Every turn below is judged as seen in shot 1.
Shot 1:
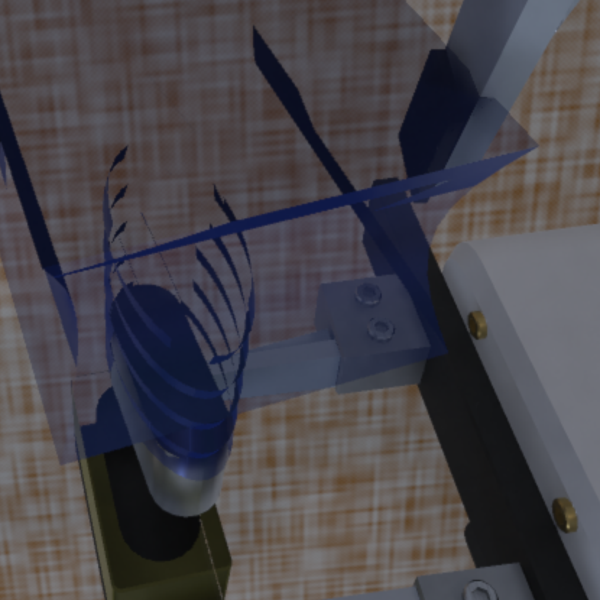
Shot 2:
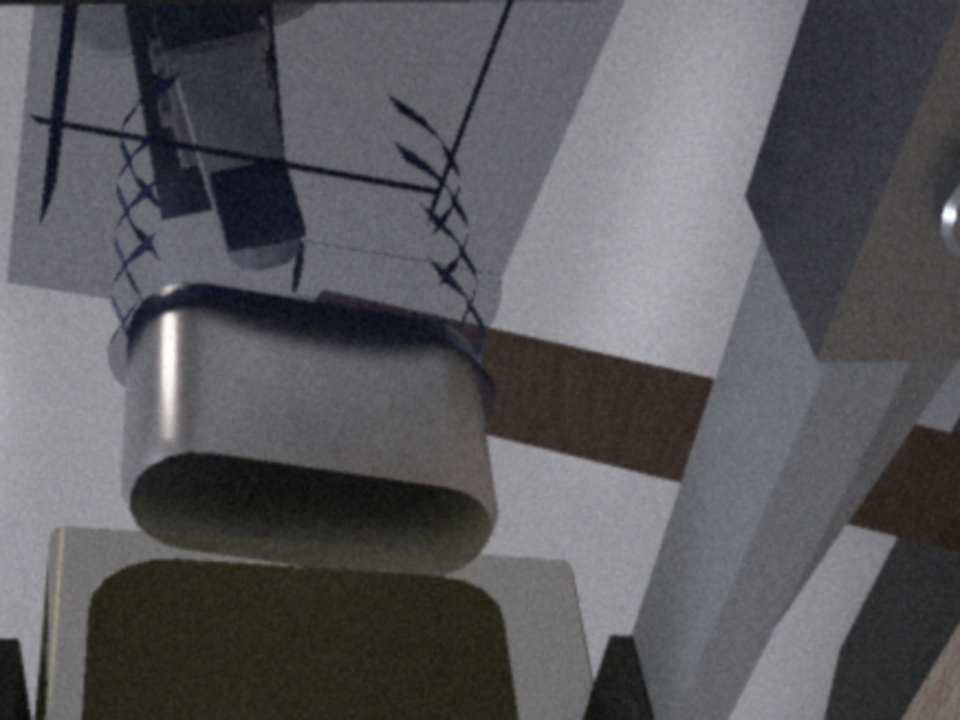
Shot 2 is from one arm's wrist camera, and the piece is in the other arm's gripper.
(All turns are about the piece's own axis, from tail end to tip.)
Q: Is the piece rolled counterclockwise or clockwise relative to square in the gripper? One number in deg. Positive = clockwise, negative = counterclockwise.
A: -19
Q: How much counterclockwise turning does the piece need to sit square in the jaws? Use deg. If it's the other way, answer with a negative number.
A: -19
